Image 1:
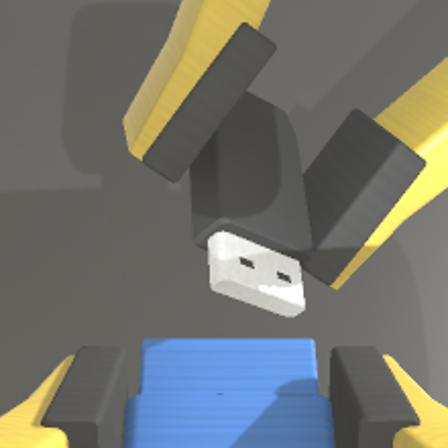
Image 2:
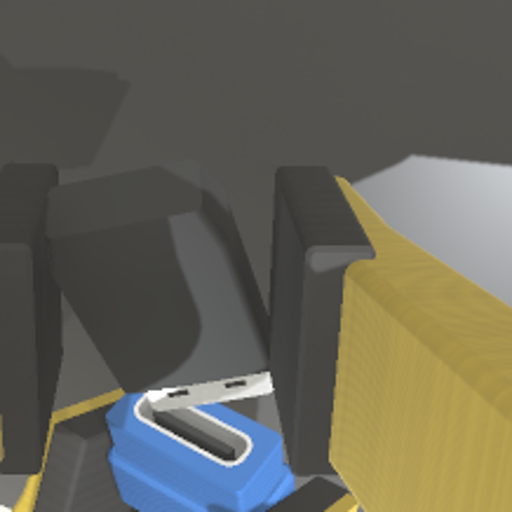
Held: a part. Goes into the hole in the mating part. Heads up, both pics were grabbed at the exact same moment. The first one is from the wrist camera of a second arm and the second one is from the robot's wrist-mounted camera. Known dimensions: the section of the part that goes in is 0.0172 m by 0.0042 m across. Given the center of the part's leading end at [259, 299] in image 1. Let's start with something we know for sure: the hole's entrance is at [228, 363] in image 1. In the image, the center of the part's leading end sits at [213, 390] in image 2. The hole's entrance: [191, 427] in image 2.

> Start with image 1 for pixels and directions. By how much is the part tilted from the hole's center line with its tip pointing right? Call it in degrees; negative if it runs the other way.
3
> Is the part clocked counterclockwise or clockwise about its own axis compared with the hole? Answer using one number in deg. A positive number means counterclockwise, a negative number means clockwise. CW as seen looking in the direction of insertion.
37
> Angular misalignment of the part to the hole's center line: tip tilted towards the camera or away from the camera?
Away
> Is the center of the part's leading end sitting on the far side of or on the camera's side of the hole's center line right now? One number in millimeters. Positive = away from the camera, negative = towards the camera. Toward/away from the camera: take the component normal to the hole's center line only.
1
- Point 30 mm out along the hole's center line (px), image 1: [227, 218]
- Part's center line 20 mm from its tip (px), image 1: [249, 196]
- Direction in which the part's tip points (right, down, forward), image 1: [0.05, 0.82, -0.56]
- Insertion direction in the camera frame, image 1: [0.00, 0.72, -0.70]
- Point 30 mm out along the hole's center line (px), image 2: [166, 293]
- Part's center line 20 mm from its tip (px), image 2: [174, 310]
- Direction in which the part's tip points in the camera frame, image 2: [0.25, 0.71, 0.65]
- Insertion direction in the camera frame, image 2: [0.11, 0.80, 0.59]
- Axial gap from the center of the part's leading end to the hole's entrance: 13 mm
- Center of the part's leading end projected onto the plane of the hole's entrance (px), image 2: [220, 440]
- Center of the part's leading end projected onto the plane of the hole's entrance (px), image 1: [261, 364]
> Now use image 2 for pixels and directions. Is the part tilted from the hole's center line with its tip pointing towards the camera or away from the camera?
Away
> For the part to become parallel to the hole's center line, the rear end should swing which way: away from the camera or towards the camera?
Away
